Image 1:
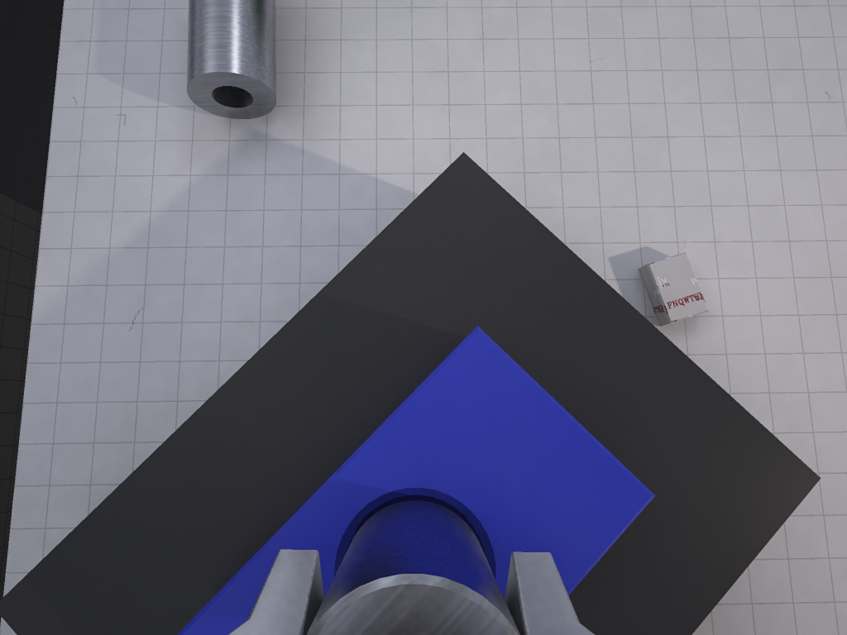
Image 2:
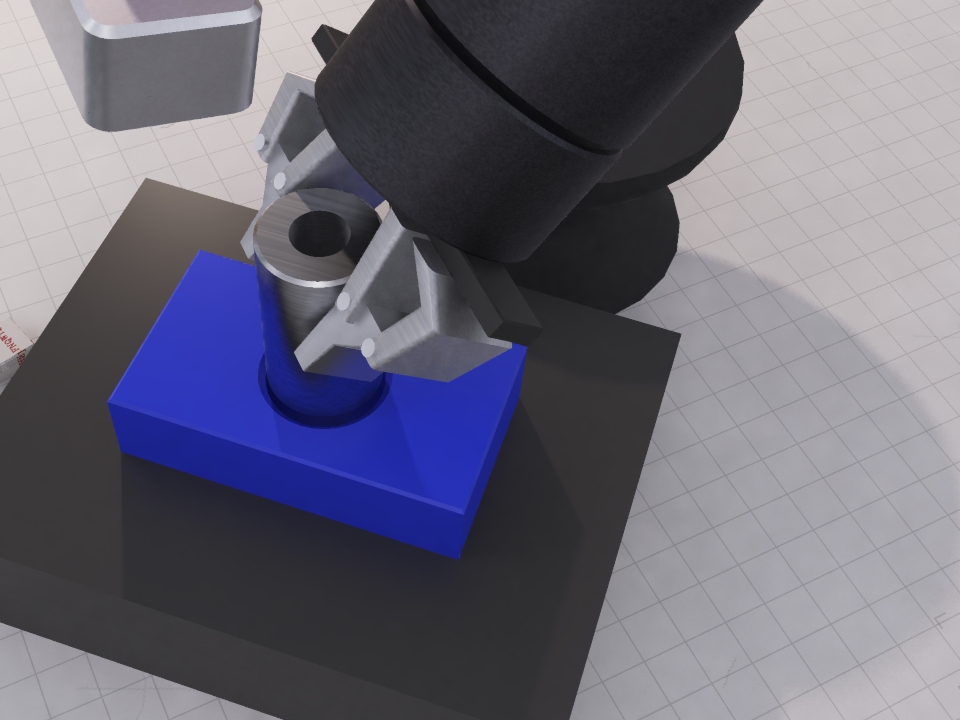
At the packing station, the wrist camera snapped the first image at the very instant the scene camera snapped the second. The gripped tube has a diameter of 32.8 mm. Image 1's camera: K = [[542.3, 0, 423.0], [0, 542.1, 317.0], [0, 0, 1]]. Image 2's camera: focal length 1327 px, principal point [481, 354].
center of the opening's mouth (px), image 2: [325, 372]
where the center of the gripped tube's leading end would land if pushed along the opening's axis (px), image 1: [415, 571]
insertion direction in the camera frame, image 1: [-0.01, 0.16, 0.99]
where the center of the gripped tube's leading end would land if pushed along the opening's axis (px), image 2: [325, 372]
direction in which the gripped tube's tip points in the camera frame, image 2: [-0.07, 0.59, 0.80]
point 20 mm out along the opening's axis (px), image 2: [323, 330]
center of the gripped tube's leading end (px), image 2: [325, 368]
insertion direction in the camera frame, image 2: [-0.07, 0.59, 0.80]
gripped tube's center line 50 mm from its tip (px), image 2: [320, 252]
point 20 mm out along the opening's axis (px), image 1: [414, 602]
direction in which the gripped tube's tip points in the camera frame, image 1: [-0.01, 0.16, 0.99]

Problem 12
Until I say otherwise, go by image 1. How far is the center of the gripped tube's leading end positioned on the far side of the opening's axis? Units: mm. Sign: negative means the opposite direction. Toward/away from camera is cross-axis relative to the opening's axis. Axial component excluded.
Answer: -0.1
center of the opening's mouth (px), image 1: [415, 571]
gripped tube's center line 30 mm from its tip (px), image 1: [414, 627]

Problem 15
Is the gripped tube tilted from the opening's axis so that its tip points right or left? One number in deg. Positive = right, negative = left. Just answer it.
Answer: 0
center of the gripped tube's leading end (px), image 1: [415, 574]
